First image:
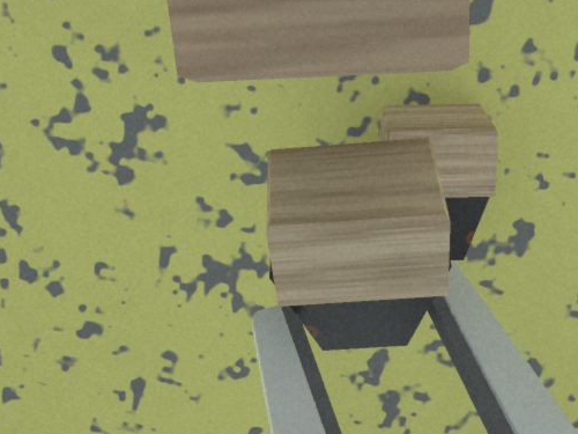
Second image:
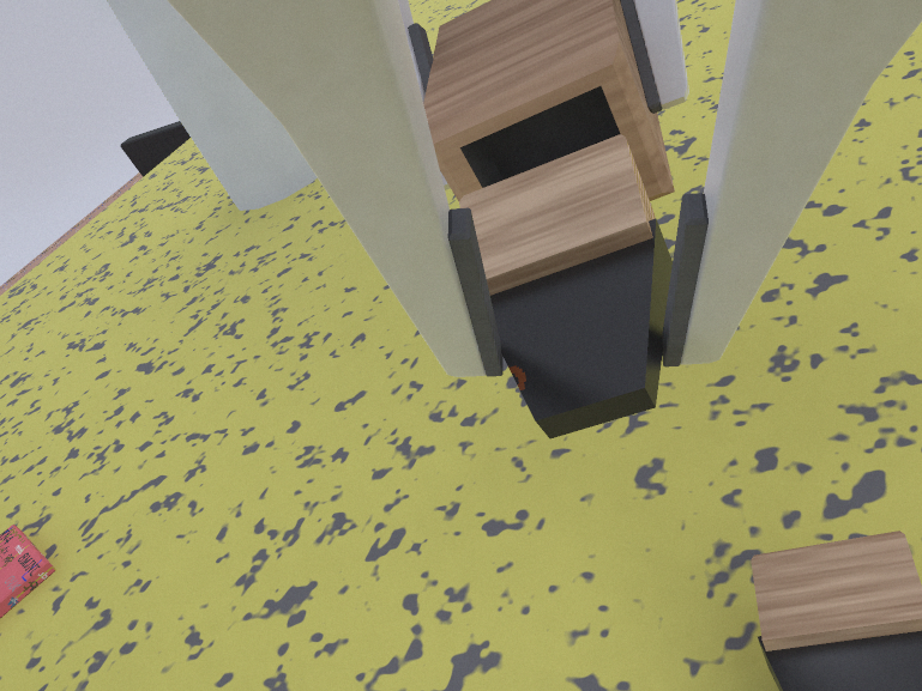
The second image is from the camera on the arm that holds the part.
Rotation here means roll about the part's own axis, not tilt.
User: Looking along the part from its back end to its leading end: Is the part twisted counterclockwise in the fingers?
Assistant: yes

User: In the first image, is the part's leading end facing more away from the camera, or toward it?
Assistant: toward
